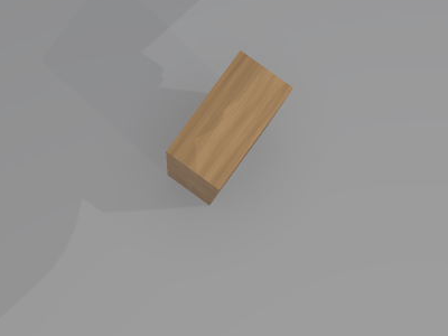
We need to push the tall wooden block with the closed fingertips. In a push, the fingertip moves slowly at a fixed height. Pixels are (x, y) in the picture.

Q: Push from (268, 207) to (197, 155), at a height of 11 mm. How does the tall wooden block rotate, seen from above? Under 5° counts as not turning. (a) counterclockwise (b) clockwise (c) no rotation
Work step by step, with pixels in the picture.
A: In the picture, it goes mostly left.
The center of mass is at (223, 136). Projected to the push's height, it's at (218, 147).
The push's line passes below the center of mass.
Pushing left, below the center of mass, turns it clockwise.
Answer: b
